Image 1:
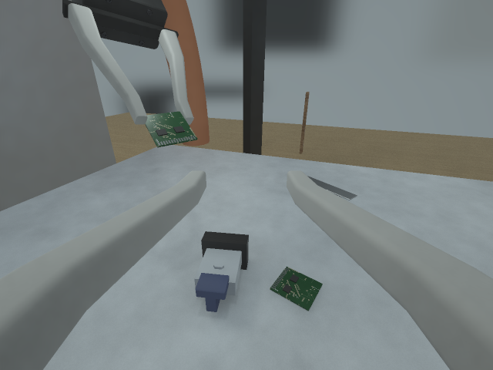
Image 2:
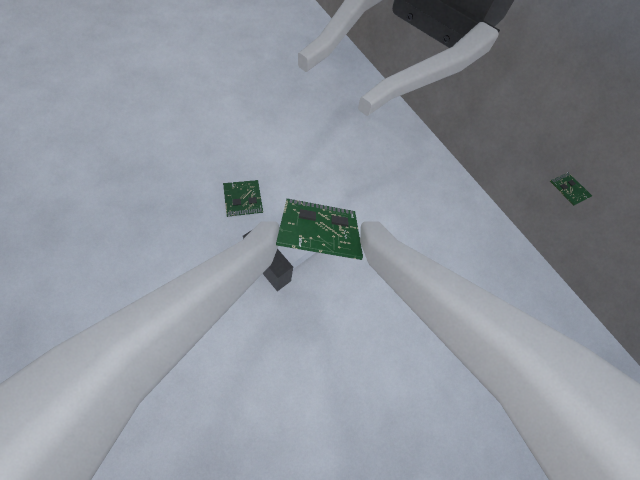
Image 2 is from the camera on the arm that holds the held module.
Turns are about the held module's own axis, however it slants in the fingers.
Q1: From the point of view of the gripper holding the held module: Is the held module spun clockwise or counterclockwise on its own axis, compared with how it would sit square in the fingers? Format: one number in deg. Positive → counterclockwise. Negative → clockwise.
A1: -11
